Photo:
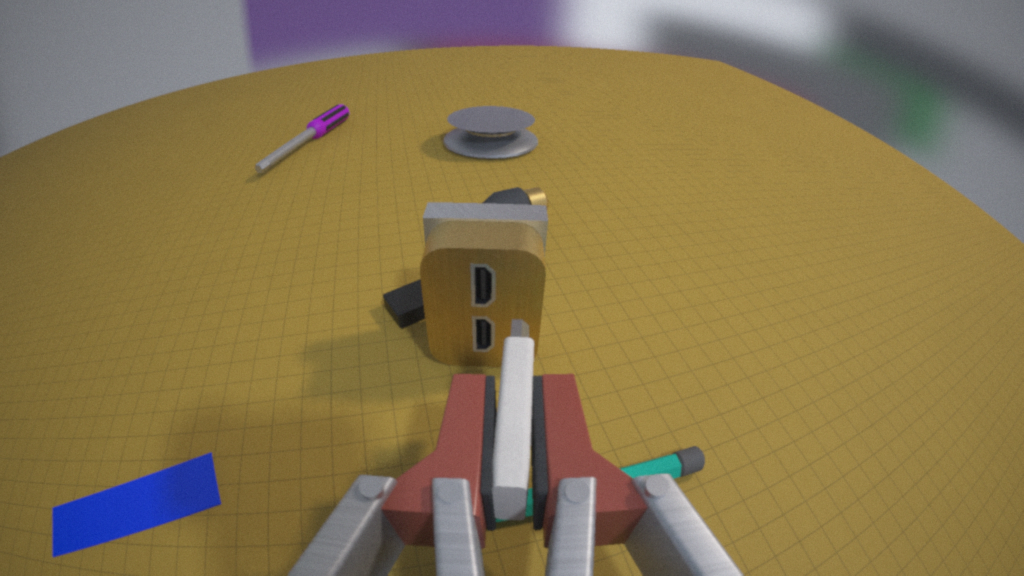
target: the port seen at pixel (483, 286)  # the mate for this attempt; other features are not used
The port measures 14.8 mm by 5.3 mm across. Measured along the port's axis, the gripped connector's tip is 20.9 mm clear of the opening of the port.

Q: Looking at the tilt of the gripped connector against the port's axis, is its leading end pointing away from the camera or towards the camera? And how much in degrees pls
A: 0°

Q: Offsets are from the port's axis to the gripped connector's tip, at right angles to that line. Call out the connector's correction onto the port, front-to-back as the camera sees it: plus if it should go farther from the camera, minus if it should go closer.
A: -1 mm

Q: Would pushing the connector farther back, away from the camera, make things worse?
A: Yes

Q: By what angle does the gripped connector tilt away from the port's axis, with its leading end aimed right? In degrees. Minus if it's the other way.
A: 3

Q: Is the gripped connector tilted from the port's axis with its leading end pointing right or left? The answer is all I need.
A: Right

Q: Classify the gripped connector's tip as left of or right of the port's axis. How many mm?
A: Right, 11 mm

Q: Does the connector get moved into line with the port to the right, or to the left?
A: left

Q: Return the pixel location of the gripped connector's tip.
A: (520, 337)

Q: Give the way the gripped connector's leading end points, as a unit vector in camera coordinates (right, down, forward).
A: [0.05, -0.62, 0.78]

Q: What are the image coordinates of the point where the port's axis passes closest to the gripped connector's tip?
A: (479, 334)

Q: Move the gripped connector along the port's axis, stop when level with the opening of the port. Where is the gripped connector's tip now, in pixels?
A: (519, 289)
